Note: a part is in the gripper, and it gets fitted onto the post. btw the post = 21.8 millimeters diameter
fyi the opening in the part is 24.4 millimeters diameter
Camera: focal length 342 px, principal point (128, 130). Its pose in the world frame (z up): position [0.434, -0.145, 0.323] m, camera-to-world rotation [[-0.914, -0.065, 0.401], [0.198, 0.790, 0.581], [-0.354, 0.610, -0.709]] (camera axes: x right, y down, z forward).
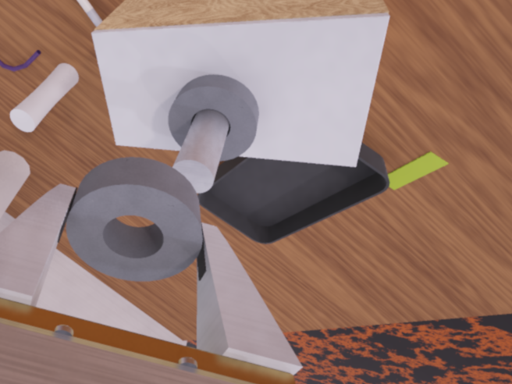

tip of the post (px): (191, 177)
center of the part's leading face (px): (136, 207)
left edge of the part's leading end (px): (77, 190)
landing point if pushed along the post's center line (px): (160, 160)

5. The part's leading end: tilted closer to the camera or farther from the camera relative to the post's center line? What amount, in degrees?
farther, 8°

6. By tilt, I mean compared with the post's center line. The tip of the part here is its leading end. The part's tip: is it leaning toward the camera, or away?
away

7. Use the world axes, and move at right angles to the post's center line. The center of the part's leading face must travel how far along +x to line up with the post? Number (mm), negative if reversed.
-16.1

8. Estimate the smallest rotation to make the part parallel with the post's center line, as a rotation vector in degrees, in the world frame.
[-2, 16, 1]

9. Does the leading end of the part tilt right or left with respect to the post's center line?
left

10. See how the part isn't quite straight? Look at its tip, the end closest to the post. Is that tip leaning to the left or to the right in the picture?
Left

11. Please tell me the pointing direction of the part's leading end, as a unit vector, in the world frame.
[0.27, 0.12, -0.95]
